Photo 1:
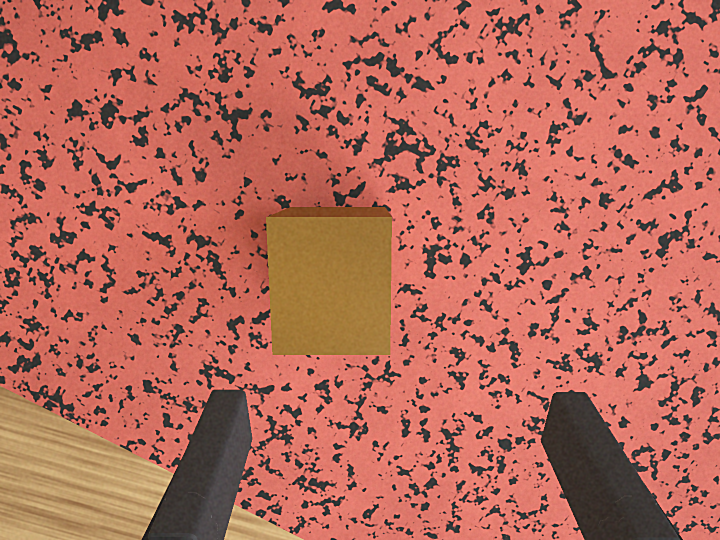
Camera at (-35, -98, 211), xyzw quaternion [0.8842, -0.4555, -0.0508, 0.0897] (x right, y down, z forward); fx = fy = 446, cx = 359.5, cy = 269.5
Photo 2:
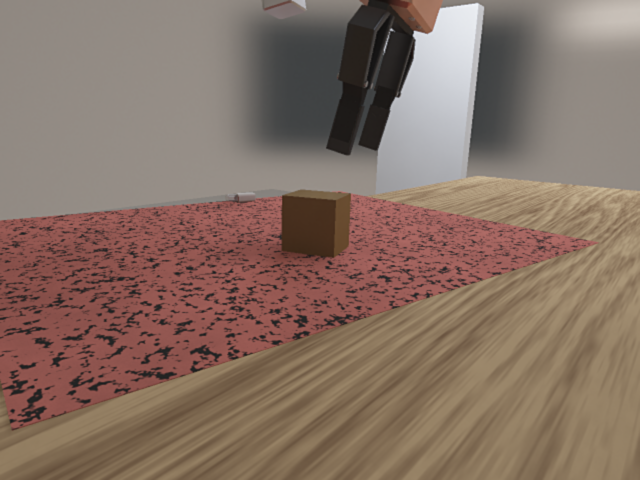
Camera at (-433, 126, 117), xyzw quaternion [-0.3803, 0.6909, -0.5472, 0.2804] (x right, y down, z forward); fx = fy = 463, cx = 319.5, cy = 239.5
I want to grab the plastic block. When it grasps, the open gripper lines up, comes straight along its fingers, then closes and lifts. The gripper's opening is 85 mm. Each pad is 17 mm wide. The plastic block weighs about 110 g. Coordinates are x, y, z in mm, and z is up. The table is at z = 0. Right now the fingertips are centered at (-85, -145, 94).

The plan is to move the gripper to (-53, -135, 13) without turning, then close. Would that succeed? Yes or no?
No

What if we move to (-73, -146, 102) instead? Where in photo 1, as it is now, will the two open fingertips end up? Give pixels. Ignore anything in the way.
(271, 401) and (592, 403)

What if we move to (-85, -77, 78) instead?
(77, 269) and (353, 271)

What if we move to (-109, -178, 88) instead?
(302, 517) and (569, 519)

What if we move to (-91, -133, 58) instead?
(238, 361) and (471, 363)
